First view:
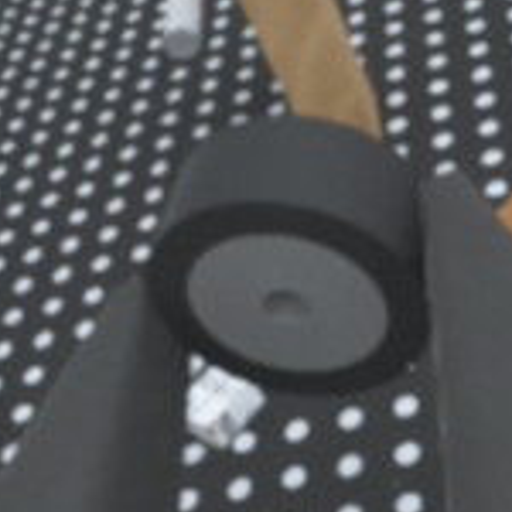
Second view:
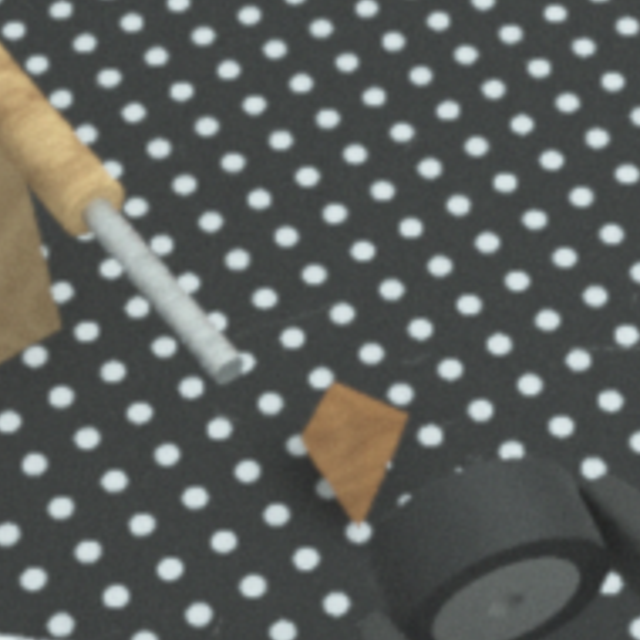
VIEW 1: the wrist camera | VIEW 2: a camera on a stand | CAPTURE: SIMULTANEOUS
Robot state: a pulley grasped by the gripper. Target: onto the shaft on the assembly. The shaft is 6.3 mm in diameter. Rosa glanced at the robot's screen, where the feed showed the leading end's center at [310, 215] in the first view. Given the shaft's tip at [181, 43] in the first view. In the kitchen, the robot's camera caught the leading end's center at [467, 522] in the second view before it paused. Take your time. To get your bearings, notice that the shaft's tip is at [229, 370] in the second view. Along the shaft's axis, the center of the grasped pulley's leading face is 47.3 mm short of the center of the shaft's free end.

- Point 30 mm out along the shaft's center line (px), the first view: [174, 142]
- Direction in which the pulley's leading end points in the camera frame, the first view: [0.18, -0.69, 0.70]
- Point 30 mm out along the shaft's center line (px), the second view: [324, 482]
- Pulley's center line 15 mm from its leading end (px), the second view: [499, 590]
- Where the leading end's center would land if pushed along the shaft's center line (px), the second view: [316, 349]
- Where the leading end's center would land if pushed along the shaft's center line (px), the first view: [298, 48]

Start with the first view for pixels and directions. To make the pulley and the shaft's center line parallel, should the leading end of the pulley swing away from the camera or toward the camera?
Away

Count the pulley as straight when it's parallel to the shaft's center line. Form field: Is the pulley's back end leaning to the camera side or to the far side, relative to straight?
The back end leans 7° to the far side.

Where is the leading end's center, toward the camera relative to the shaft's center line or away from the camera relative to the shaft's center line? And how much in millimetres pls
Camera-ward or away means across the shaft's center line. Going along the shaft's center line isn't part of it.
Away, 1.0 mm

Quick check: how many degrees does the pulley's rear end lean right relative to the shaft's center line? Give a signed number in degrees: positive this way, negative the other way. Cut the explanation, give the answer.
-13

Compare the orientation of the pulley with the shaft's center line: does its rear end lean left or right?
Left
